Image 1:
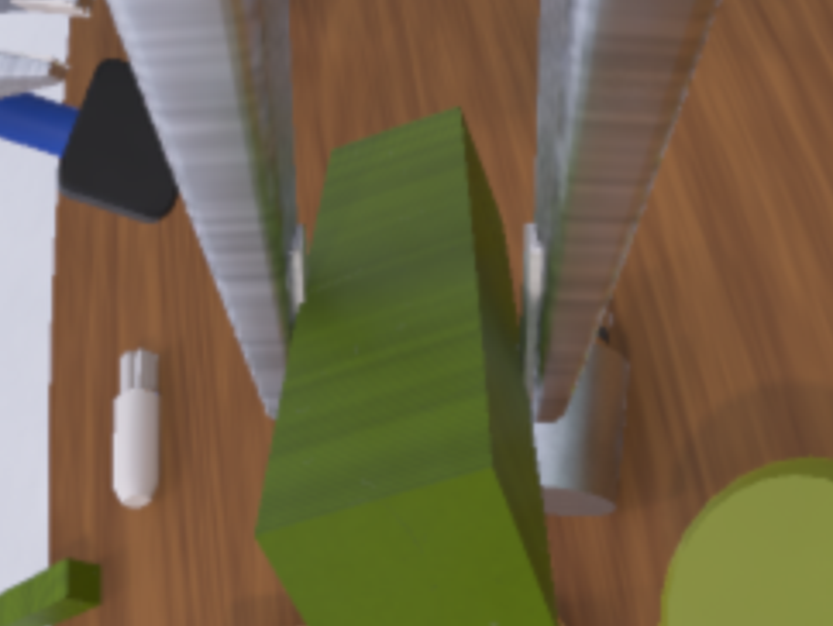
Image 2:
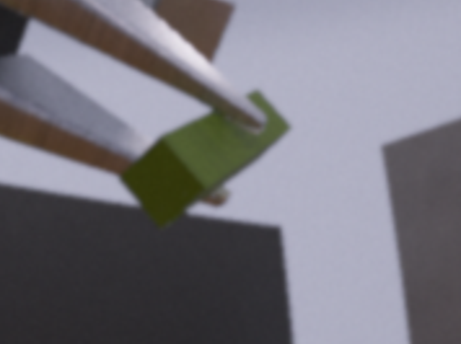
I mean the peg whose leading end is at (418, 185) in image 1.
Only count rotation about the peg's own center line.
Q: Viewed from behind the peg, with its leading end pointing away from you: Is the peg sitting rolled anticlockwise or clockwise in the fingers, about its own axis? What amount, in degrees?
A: Anticlockwise, 20.0°

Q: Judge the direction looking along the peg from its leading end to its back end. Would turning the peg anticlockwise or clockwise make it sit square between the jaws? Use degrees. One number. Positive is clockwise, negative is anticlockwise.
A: -20.0

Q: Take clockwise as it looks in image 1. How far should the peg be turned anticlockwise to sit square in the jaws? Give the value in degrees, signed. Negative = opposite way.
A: -20.0

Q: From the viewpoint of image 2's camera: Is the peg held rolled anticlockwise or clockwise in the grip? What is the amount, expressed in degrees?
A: Clockwise, 20.0°
